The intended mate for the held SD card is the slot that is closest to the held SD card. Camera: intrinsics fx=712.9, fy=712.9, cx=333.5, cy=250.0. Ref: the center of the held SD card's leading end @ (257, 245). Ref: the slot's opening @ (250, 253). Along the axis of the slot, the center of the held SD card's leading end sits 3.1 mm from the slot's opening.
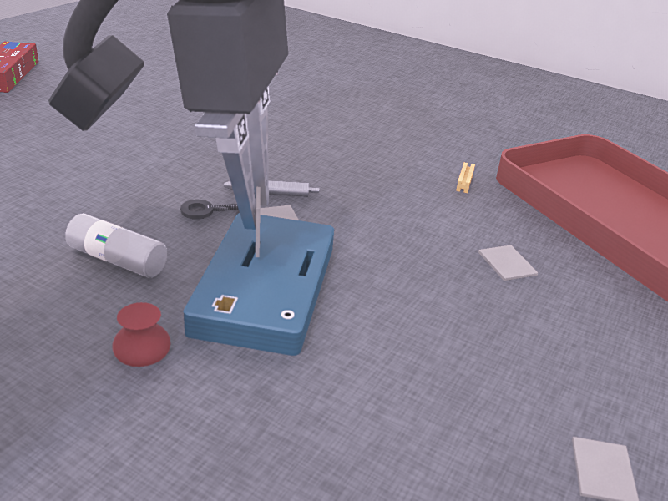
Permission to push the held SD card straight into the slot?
Not yet. Twist the held SD card 14° clockwise, as seen from its upper end. Move the held SD card 4 mm left and 4 mm closer to the camera. Then guide it straight in.
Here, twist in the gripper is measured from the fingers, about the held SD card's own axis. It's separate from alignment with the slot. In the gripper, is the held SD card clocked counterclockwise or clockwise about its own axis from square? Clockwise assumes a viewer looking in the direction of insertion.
counterclockwise
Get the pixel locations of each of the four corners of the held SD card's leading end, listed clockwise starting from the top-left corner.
(255, 234), (259, 234), (259, 257), (255, 257)
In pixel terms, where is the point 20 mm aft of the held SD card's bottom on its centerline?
(257, 215)
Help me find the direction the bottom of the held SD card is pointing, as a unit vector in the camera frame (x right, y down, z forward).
[-0.07, 0.83, 0.55]
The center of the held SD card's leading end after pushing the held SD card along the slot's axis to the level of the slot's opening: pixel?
(257, 249)
